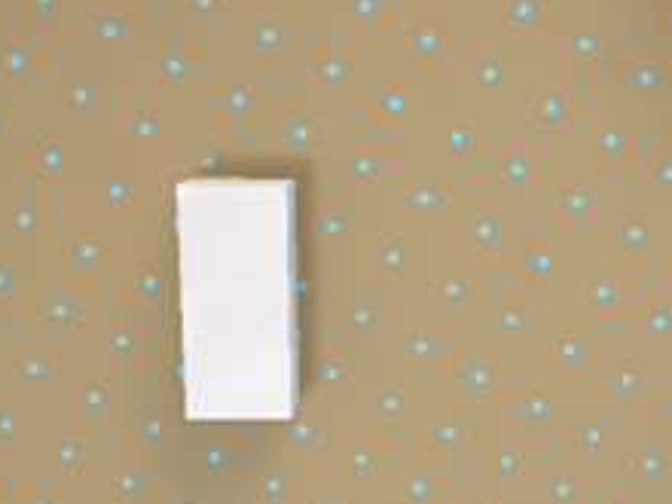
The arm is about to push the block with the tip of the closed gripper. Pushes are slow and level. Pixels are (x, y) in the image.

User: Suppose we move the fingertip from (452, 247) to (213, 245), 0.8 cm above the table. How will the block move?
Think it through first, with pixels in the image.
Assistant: In the image, it goes mostly left.
The center of mass is at (241, 298).
The push's line passes above the center of mass.
Pushing left, above the center of mass, turns it counterclockwise.
Answer: It slides, and turns counterclockwise by about 35° (seen from above).
